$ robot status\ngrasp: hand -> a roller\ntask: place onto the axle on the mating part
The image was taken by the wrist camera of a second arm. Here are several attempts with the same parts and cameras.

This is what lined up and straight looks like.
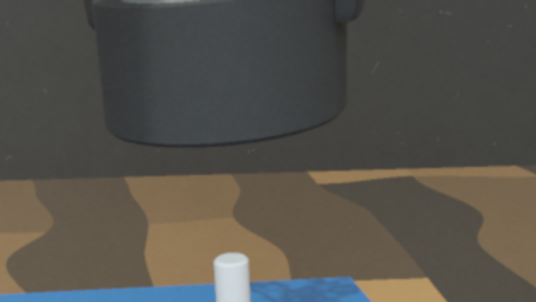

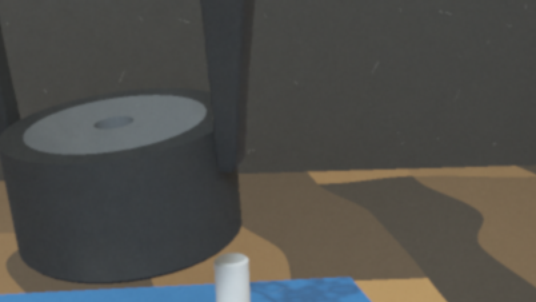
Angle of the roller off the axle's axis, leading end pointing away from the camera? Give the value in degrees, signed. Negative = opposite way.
+3
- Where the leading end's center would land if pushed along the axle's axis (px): (132, 268)

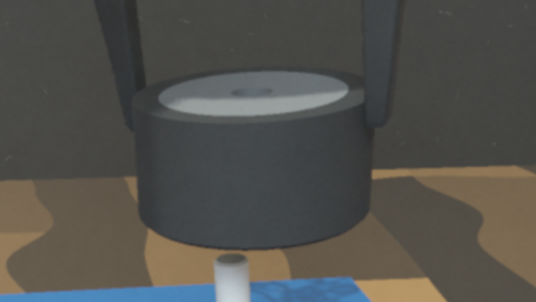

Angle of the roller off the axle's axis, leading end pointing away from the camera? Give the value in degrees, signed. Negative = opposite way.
+1
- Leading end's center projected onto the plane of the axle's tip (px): (253, 254)

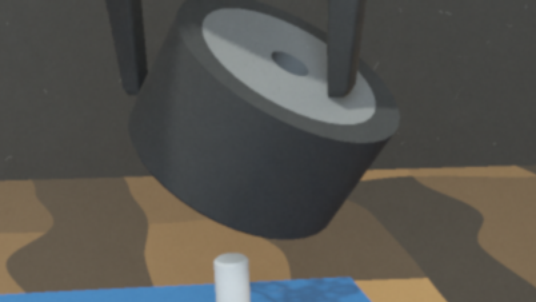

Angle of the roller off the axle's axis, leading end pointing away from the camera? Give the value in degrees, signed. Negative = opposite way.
+17
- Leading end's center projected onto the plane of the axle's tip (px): (235, 251)

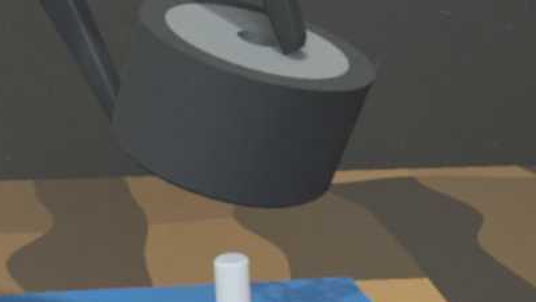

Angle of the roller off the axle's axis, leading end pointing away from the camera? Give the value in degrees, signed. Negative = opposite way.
+9
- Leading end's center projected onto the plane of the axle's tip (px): (225, 247)

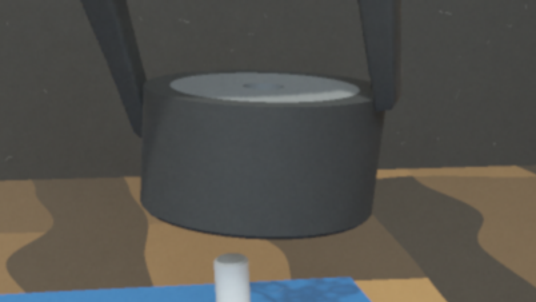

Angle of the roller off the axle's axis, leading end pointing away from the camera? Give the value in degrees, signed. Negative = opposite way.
-3
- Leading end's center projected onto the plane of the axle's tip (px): (255, 254)

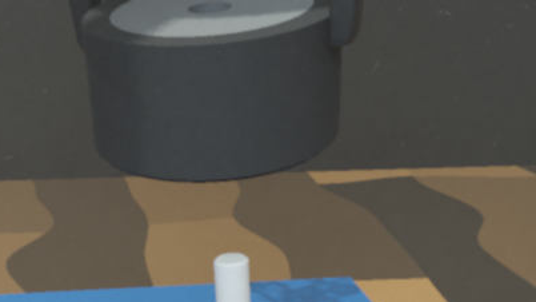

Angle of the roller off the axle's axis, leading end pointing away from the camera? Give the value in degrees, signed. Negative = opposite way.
+7
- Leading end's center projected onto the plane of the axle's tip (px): (221, 266)

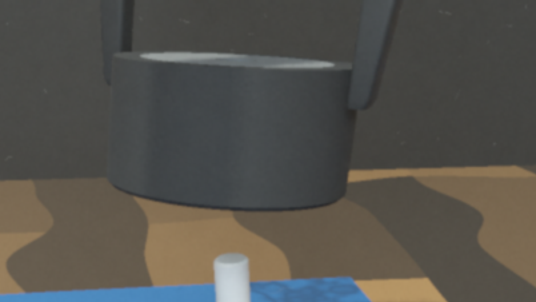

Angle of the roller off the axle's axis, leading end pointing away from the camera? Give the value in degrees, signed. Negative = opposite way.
-7
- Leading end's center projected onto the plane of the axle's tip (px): (228, 267)
